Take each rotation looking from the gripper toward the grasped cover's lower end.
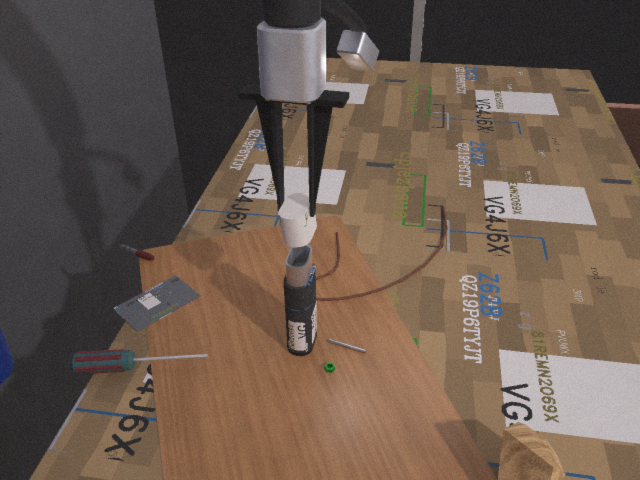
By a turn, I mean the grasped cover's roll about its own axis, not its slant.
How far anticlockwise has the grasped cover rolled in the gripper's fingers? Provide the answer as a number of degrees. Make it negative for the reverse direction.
0.0
